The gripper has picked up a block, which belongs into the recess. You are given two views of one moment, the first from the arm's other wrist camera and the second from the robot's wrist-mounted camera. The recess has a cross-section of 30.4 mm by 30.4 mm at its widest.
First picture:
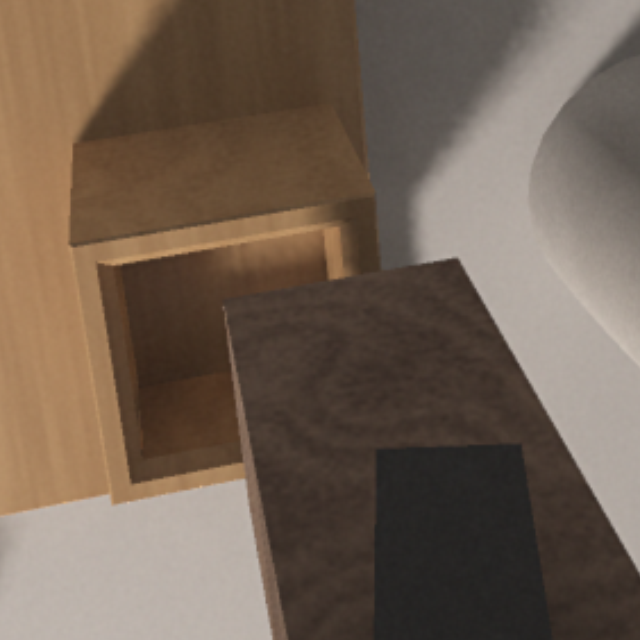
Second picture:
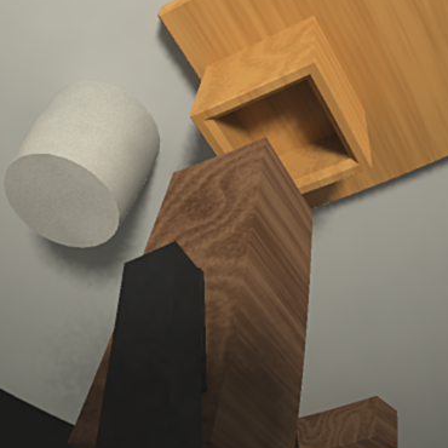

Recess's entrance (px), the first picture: (241, 352)
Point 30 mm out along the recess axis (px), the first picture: (273, 510)
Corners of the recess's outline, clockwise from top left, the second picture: (212, 123), (306, 82), (350, 162), (260, 195)
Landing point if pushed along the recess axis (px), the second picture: (249, 164)
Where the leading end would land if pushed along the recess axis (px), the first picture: (331, 320)
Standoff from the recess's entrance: 14 mm
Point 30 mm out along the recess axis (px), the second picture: (275, 213)
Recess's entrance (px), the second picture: (282, 143)
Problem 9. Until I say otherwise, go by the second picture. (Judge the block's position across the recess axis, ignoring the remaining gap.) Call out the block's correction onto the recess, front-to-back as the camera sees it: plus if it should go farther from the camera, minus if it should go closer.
-9 mm
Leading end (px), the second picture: (243, 193)
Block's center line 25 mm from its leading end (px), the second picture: (231, 257)
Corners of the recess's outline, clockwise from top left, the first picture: (113, 273), (342, 233), (360, 426), (143, 469)
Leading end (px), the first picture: (351, 380)
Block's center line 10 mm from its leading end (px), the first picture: (369, 431)
